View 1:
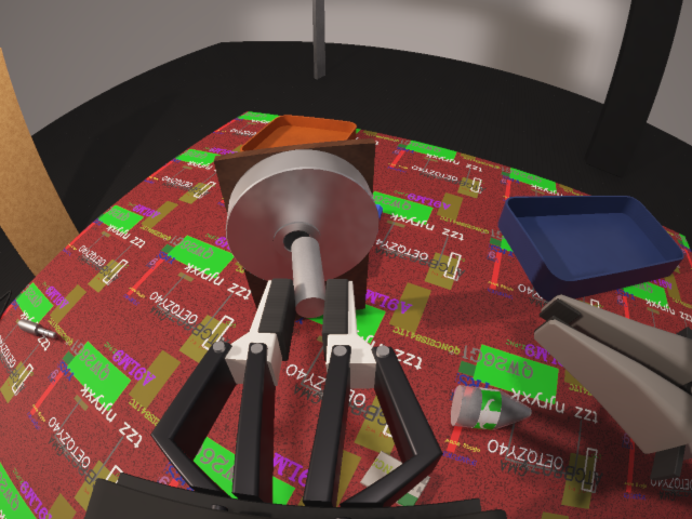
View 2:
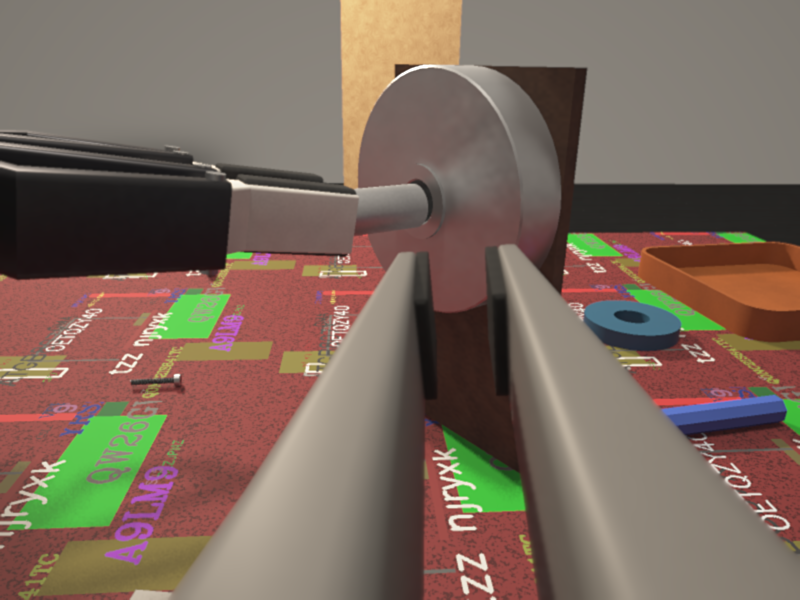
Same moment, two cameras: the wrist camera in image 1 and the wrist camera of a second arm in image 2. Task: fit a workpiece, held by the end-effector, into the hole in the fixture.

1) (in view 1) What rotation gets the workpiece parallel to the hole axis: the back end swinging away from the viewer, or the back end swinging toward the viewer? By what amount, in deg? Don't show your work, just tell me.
2° away

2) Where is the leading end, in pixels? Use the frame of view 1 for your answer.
(305, 247)

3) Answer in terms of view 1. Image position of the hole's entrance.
(297, 241)

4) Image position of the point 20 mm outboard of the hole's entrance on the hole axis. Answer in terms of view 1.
(300, 268)

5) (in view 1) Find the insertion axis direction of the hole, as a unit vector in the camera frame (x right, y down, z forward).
[-0.19, -0.70, 0.68]

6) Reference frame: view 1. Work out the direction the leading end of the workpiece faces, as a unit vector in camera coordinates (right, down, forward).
[-0.17, -0.69, 0.71]

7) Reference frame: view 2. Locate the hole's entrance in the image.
(417, 202)

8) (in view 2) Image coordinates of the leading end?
(413, 205)

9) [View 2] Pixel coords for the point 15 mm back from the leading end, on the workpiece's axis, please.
(378, 209)

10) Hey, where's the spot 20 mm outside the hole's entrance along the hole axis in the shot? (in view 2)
(371, 209)

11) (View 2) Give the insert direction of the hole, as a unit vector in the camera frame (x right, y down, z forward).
[0.77, -0.22, 0.60]

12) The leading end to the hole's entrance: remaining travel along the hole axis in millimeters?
4.9 mm

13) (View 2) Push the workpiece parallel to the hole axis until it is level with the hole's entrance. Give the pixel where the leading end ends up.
(424, 204)

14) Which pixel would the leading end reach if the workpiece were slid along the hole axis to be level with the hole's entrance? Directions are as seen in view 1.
(304, 241)

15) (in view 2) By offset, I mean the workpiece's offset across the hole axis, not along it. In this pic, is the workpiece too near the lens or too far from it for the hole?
Too near

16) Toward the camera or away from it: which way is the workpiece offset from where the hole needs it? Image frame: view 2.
Toward
